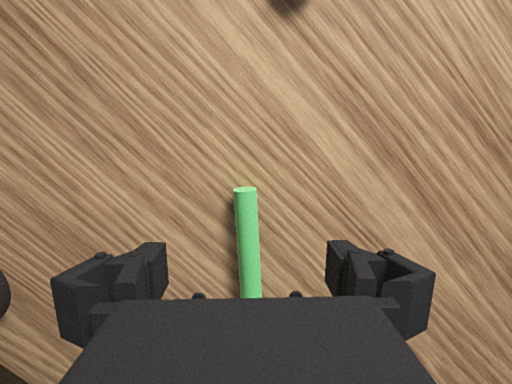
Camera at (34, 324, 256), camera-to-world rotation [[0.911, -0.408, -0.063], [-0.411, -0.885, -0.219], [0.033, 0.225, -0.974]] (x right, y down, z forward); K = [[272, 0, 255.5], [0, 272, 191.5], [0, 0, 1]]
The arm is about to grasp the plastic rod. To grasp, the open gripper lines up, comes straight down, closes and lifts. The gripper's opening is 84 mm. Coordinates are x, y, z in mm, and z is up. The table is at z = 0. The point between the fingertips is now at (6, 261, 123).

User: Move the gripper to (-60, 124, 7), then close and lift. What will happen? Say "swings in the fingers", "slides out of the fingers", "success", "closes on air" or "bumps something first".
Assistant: success

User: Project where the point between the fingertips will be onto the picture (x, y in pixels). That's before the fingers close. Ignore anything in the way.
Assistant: (244, 339)
